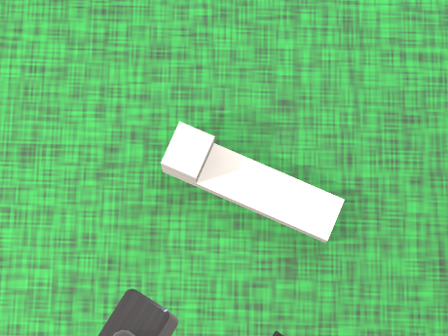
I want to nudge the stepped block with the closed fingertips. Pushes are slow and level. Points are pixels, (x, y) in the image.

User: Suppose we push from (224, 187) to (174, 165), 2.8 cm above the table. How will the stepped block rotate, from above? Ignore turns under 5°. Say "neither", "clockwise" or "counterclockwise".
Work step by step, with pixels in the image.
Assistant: In the image, it goes mostly left.
The center of mass is at (235, 177).
The push's line passes below the center of mass.
Pushing left, below the center of mass, turns it clockwise.
Answer: clockwise
